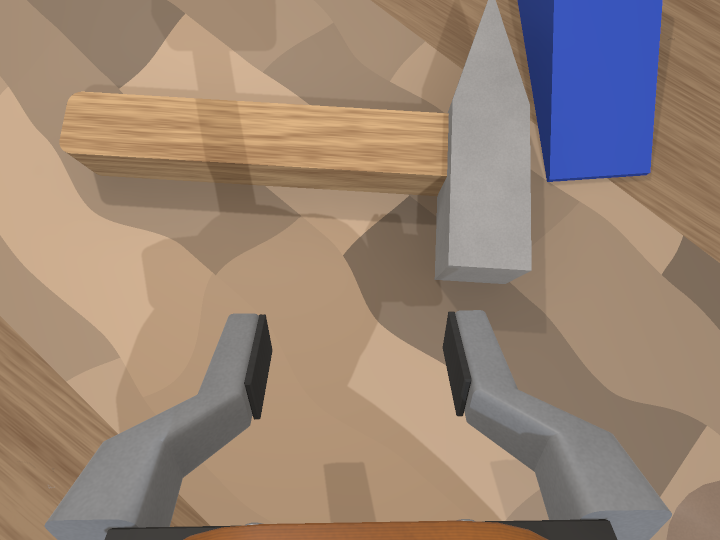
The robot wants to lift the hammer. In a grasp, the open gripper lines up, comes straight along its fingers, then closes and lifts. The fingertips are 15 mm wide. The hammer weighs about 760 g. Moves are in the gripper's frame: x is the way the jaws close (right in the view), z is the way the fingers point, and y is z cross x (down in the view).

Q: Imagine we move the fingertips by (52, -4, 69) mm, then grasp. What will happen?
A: It's held firmly, and lifts cleanly.

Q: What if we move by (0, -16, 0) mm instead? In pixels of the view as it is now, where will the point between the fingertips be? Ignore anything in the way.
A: (356, 290)

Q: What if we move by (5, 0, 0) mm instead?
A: (375, 330)

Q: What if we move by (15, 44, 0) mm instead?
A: (402, 417)

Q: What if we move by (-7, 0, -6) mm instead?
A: (333, 347)
